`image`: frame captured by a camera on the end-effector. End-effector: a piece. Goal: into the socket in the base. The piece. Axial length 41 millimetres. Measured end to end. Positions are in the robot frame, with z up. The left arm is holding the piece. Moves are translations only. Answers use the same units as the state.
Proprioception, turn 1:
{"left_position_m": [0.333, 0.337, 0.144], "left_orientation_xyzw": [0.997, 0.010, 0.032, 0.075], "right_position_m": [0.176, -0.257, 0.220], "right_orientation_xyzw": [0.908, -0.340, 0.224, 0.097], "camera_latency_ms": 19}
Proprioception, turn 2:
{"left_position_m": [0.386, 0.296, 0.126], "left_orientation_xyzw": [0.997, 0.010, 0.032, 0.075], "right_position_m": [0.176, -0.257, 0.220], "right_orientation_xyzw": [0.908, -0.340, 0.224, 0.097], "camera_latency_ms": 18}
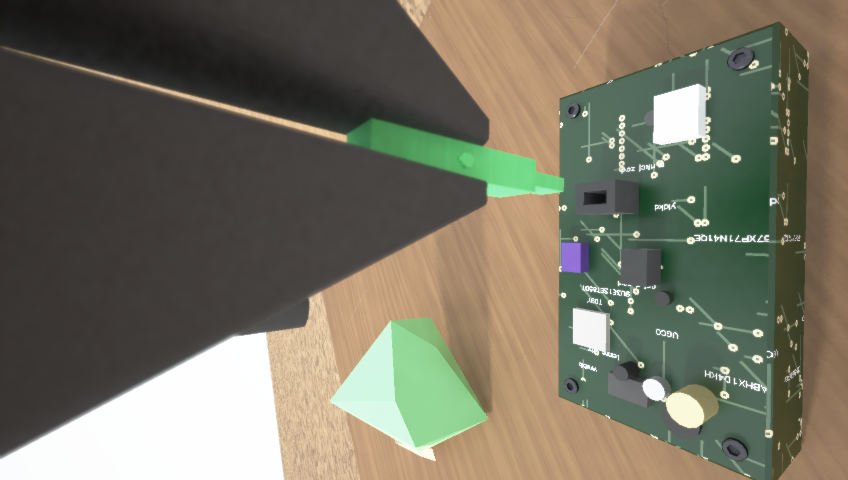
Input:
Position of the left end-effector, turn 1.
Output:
[0.333, 0.337, 0.144]
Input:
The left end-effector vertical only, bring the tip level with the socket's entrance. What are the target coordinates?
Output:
[0.386, 0.296, 0.101]
